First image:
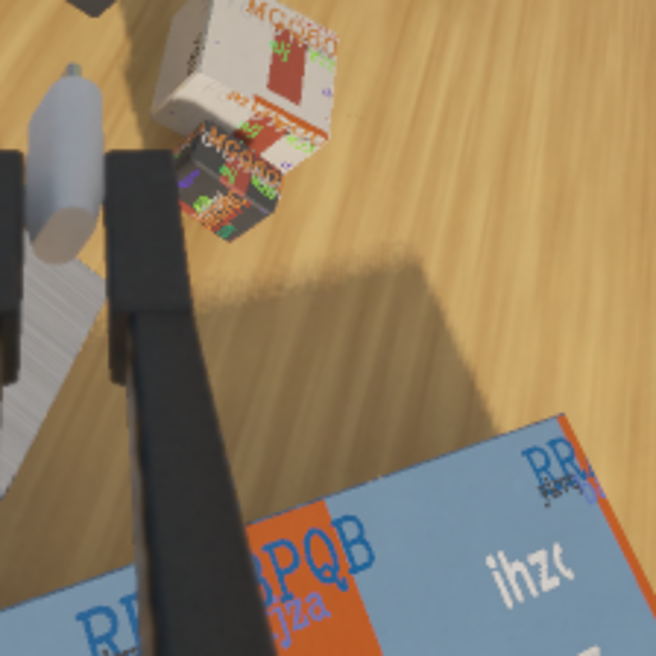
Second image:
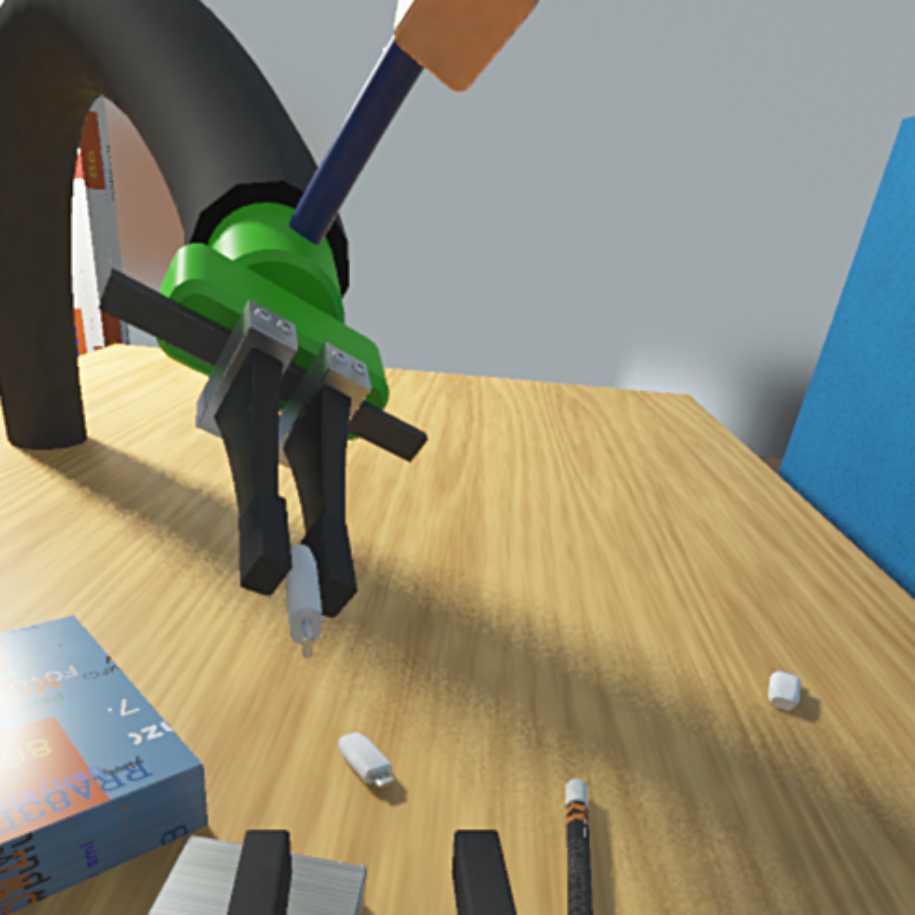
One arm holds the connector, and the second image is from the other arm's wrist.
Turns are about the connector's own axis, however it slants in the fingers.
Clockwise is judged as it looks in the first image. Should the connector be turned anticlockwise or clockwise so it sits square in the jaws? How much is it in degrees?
anticlockwise, 28°
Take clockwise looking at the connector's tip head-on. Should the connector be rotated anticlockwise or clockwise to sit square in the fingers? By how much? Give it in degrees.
clockwise, 28°
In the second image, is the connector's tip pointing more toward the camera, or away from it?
toward
